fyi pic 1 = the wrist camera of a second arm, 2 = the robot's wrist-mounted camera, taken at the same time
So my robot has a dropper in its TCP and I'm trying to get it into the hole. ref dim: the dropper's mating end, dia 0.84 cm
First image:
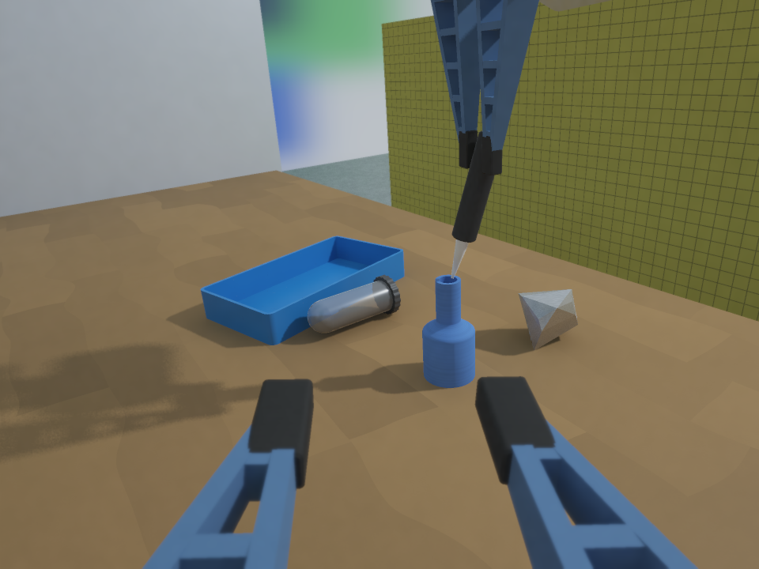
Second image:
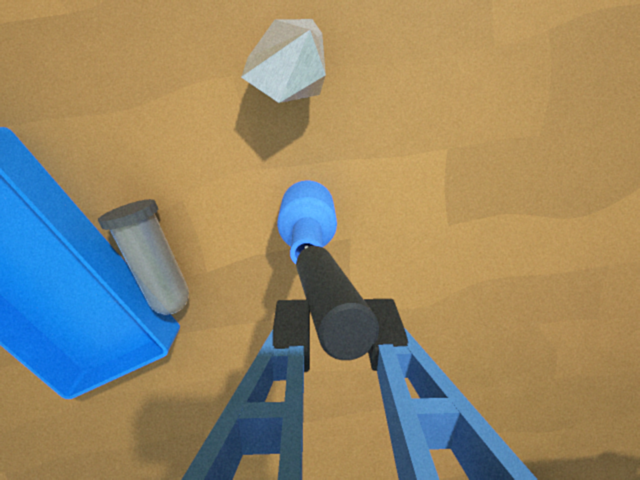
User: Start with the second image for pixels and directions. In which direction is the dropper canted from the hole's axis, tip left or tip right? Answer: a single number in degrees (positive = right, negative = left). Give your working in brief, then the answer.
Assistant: Tip at [306, 248]
50 mm back along its center line: [323, 282]
If it were straight, that would be at [305, 312]
The difference has a component of 17.6 px right
At about 2.94 px/mm, that's 17.6 / 2.94 = 6.0 mm
Its tail end leans asin(6.0 / 50) = 7° that way, so its tip points left
Answer: -7
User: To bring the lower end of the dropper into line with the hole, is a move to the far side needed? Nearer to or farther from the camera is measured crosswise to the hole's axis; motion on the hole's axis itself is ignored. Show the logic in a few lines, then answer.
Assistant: The second image: tip at [306, 248], hole at [306, 253]
The first image: tip at [452, 278], hole at [447, 279]
Let g be the gap along the axis, d the offset away from the second image's camera, and s the offset to the right in the second image
s ≈ -0.1 mm
In the second image it looks -2.6 mm out along the axis: 0.46 g + 0.89 d = -2.6
In the first image it looks 0.9 mm out along the axis: 0.92 g - 0.18 d - 0.34 s = 0.9
Solving: g = 0.3 mm, d = -3.1 mm
Answer: Yes
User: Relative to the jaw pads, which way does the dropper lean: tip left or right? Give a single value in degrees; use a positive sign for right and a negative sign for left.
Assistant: -7
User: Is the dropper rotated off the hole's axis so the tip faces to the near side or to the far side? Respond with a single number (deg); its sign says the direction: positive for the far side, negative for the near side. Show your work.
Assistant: Tip at [306, 248]
50 mm back along its center line: [323, 282]
If it were straight, that would be at [305, 312]
The difference has a component of 27.9 px to the near side
At about 2.46 px/mm, that's 27.9 / 2.46 = 11.3 mm
Its tail end leans asin(11.3 / 50) = 13° that way, so its tip points to the far side
Answer: 13
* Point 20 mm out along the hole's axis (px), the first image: [447, 248]
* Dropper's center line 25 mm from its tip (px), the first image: [462, 240]
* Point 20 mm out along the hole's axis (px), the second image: [306, 275]
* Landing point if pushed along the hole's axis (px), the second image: [306, 247]
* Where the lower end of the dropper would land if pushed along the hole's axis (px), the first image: [452, 278]
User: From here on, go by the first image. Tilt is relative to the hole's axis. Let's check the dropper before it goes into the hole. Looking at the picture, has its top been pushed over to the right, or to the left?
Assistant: Right
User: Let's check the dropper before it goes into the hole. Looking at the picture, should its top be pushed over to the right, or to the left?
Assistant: Left
